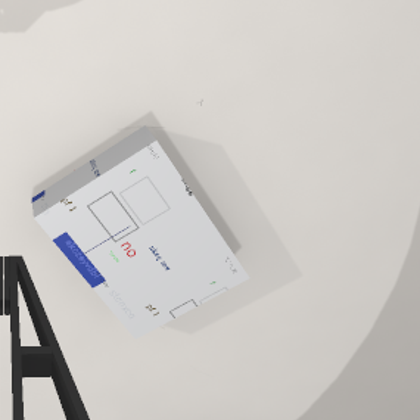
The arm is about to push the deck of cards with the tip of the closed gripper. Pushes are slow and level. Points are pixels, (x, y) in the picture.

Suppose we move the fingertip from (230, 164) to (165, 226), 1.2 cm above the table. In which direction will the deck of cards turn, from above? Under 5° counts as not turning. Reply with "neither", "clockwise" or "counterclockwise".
neither
